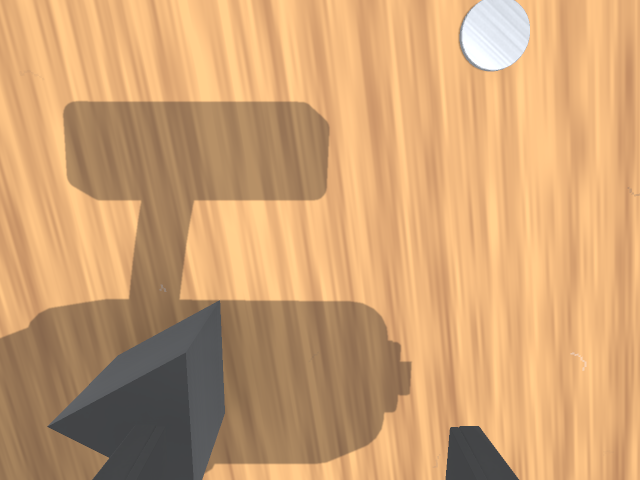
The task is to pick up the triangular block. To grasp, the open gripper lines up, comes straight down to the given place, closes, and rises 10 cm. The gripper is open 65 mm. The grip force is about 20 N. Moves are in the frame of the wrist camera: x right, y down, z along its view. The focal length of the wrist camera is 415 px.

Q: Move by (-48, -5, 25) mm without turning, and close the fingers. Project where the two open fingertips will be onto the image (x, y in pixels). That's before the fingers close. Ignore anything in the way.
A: (37, 399) and (259, 400)

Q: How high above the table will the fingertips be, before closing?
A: 26 mm

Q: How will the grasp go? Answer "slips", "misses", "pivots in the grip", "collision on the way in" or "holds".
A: holds
